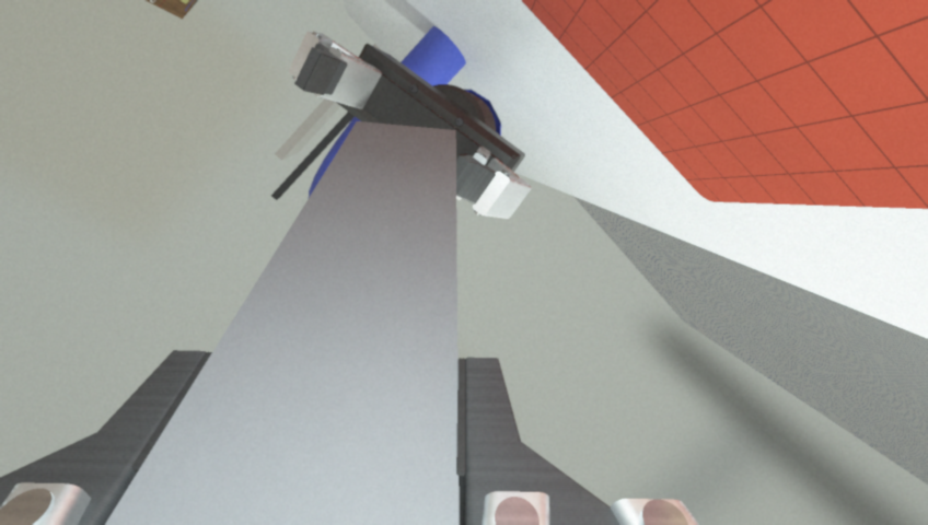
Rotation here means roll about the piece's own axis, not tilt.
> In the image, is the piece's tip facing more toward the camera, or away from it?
away
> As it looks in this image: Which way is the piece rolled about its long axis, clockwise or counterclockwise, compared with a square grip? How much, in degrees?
clockwise, 3.6 degrees
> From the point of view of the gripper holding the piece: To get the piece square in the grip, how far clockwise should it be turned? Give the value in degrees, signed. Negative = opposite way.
-3.6
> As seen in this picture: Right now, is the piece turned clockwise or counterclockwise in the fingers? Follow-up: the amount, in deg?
clockwise, 3.6 degrees
